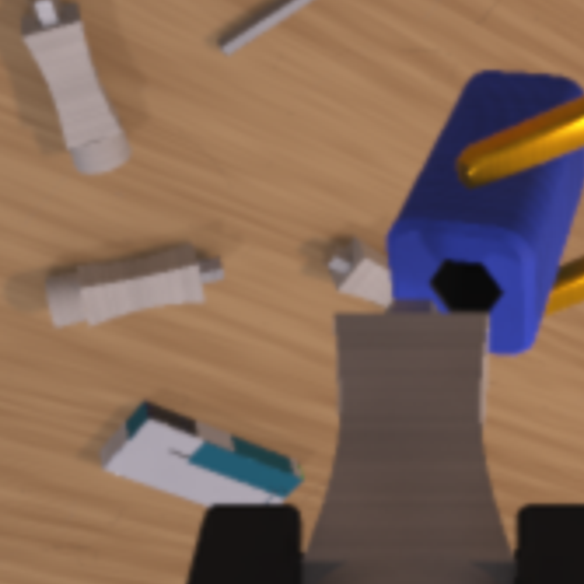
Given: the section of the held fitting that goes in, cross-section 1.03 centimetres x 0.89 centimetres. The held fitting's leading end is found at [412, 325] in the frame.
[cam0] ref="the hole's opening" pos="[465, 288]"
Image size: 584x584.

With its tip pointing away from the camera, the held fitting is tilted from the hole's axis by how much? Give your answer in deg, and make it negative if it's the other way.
16

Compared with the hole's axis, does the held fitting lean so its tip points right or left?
left

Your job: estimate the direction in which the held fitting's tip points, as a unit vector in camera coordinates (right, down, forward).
[0.00, -0.43, 0.90]

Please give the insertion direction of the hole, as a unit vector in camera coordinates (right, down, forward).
[0.28, -0.57, 0.77]

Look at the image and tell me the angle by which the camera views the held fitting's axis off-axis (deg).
31°

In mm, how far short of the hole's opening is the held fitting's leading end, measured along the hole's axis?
10.4 mm

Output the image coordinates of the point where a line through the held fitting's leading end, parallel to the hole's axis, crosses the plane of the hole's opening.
[433, 278]

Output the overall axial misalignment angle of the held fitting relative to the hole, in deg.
20°
